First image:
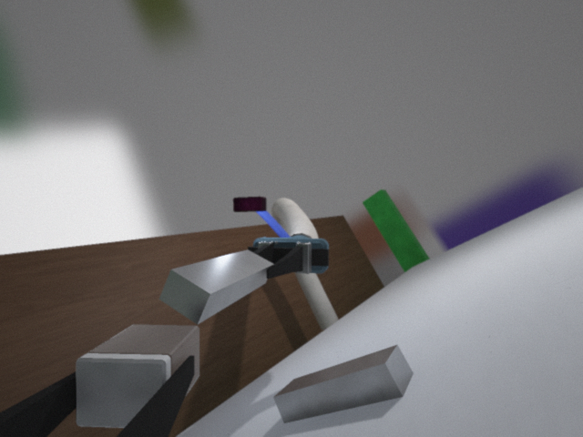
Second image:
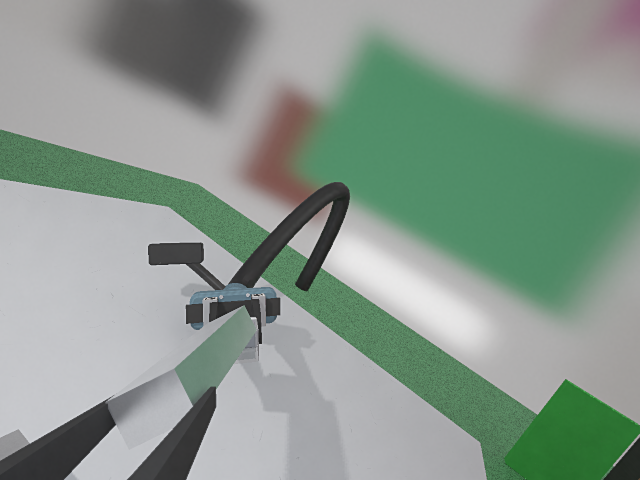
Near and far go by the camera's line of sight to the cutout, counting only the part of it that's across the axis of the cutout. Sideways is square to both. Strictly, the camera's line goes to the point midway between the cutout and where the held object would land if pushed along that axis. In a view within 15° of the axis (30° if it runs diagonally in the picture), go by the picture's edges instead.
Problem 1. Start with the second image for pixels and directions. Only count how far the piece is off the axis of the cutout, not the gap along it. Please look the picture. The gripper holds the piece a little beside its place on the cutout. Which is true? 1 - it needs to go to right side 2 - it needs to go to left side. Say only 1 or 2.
1

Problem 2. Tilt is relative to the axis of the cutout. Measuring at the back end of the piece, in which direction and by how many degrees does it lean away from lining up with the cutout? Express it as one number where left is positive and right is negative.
+14°

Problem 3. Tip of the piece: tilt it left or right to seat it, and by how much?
Left by 14°

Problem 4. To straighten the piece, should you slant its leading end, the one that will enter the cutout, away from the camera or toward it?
away

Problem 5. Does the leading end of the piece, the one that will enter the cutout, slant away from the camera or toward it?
toward

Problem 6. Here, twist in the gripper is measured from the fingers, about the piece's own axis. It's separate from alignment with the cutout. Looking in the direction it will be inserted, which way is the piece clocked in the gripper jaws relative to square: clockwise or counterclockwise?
Counterclockwise

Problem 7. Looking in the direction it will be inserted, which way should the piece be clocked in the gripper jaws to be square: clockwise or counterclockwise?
Clockwise

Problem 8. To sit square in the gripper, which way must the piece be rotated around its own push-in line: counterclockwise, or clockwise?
It must be rotated clockwise, by 25 degrees.

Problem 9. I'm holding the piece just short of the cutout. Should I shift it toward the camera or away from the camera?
I should shift it away from the camera.

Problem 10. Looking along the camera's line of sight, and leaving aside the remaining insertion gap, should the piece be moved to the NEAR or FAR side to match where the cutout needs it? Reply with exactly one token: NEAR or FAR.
FAR

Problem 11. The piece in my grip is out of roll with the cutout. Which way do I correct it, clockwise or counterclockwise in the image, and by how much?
Clockwise, by 25°.

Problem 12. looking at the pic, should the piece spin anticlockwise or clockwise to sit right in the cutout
clockwise

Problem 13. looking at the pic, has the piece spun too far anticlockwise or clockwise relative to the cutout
anticlockwise
